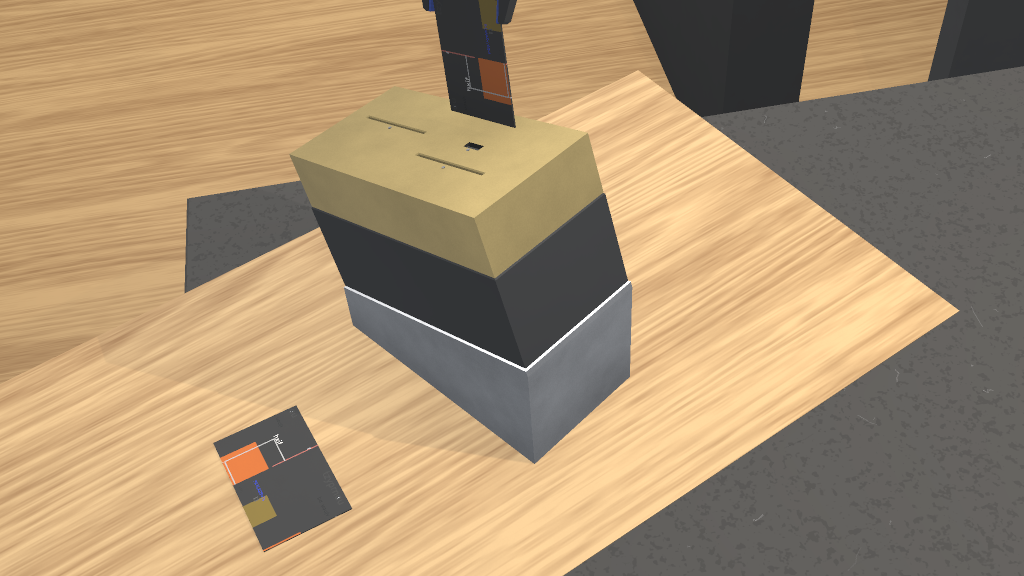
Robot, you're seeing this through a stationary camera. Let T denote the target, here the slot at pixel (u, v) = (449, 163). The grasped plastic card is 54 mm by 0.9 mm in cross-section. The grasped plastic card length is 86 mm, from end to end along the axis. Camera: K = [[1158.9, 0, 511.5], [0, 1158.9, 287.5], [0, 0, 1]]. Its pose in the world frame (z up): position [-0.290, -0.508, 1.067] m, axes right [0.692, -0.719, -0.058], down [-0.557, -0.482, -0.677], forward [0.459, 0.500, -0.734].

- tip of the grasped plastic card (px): (482, 118)
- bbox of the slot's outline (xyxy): [417, 153, 482, 174]
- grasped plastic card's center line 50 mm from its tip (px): (469, 29)
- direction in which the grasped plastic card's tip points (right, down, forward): [0.13, 0.87, 0.47]
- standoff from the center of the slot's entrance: 5.3 mm
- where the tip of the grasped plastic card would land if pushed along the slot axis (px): (485, 127)
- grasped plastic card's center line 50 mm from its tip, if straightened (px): (456, 35)
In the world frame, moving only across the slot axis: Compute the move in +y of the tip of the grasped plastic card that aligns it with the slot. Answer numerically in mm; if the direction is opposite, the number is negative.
-8.7
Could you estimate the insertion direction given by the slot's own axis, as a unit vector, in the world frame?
[0.00, -0.29, -0.96]
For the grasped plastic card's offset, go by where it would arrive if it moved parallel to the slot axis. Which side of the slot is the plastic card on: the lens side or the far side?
the far side
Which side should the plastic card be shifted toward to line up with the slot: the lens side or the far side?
the lens side
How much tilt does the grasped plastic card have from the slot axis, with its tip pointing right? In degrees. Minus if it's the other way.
-9
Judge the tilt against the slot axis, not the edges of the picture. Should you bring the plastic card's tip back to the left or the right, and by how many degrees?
The right, 9°
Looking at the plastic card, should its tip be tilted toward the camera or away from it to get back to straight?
away
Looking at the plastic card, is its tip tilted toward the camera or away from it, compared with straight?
toward
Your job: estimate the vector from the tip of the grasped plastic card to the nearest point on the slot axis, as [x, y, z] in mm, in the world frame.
[-35.7, -8.7, 2.6]
